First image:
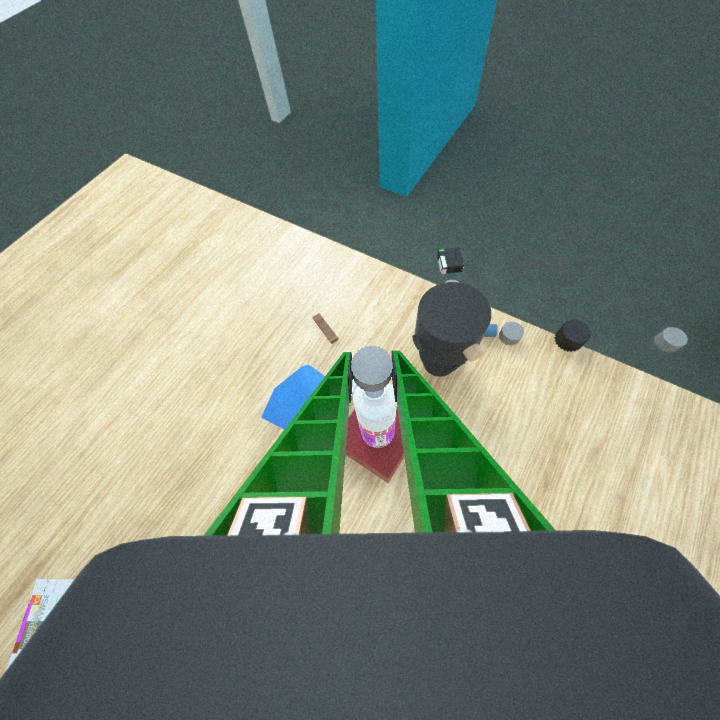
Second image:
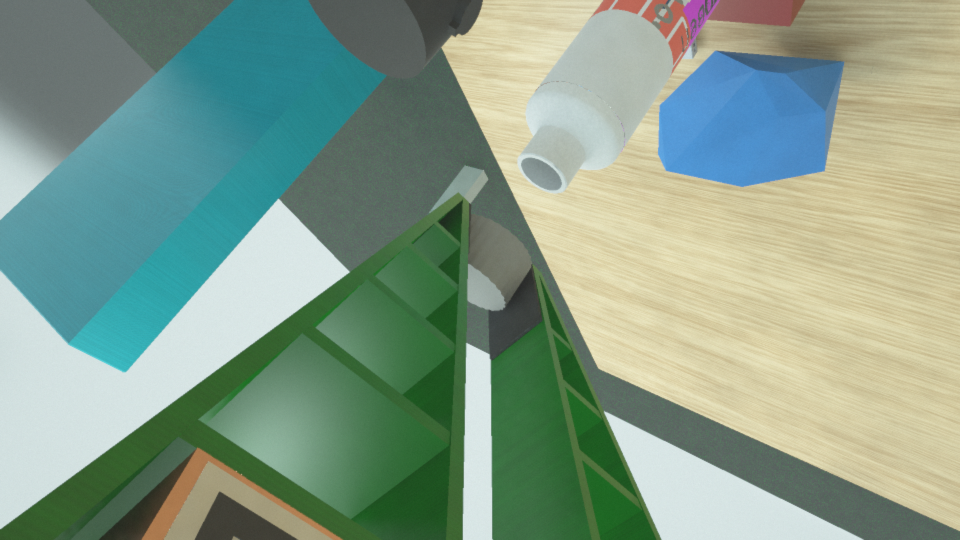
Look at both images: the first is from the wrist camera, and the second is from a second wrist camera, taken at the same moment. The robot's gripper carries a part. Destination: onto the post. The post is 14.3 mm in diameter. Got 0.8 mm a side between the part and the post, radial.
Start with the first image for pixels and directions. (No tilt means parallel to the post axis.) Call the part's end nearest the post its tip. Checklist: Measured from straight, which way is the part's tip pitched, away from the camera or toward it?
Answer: The tip is pitched 4° away from the camera.
